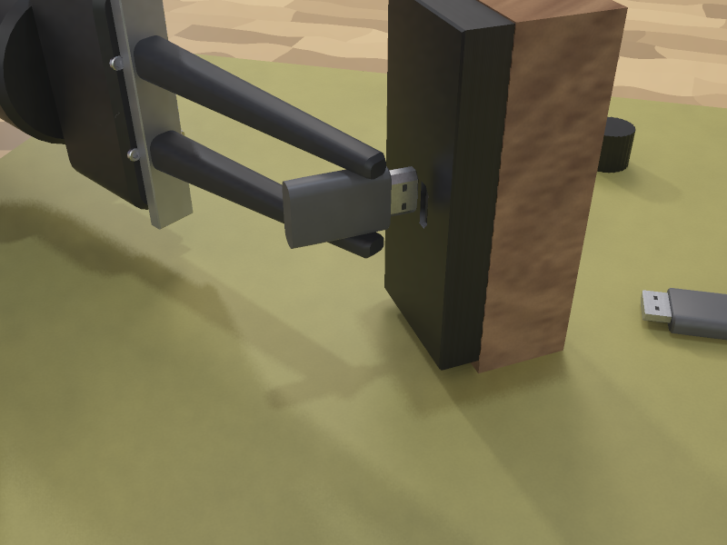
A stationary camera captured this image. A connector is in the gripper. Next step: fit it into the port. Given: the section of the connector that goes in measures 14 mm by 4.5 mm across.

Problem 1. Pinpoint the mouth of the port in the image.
(424,206)
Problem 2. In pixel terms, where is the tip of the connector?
(414,190)
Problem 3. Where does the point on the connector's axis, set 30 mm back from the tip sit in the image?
(316,209)
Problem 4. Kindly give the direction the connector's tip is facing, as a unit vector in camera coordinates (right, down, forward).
[0.93, -0.21, 0.29]
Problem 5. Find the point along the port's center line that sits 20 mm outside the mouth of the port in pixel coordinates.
(360,219)
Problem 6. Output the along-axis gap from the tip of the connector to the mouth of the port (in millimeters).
3.1 mm
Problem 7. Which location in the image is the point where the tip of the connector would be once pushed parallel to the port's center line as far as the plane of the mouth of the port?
(424,188)
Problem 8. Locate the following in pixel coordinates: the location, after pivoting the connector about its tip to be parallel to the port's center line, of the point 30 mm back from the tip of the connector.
(316,210)
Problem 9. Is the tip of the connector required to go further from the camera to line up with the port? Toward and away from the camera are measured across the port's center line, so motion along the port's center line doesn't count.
Yes
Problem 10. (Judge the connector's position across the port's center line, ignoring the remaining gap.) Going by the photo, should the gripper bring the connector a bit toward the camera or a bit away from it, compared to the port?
A bit away from the camera, 3.1 mm.
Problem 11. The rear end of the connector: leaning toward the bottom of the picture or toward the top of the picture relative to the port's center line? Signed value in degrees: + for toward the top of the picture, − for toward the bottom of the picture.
0
